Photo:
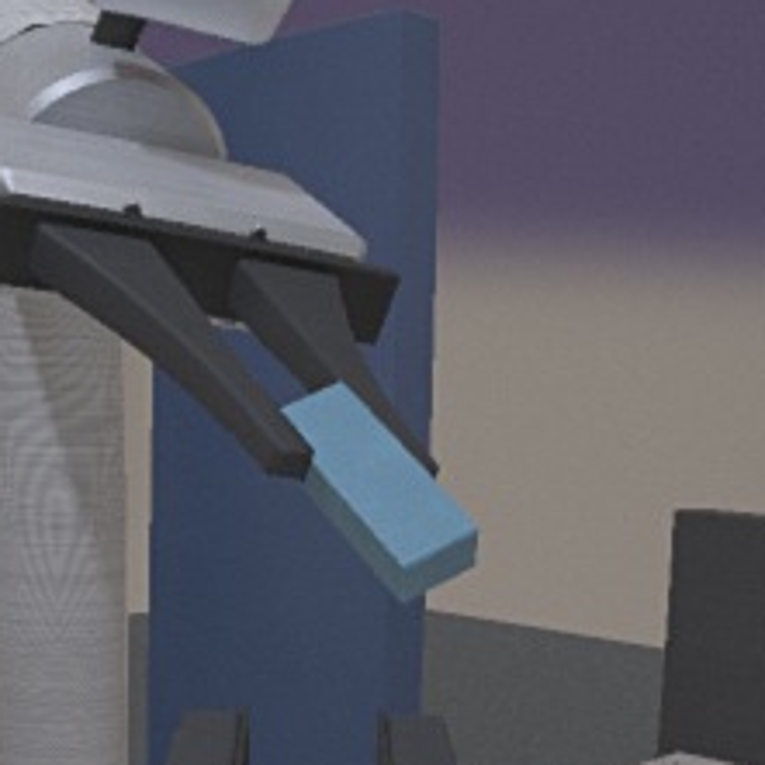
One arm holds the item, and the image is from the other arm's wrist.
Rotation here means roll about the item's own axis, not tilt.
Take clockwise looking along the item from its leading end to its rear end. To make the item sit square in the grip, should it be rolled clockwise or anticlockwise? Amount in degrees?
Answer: Clockwise, 28 degrees

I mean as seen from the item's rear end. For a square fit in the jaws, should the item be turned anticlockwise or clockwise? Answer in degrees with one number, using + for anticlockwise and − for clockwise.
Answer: 28

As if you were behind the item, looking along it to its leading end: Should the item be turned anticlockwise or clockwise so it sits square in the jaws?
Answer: Anticlockwise

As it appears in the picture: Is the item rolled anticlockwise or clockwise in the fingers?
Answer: Anticlockwise
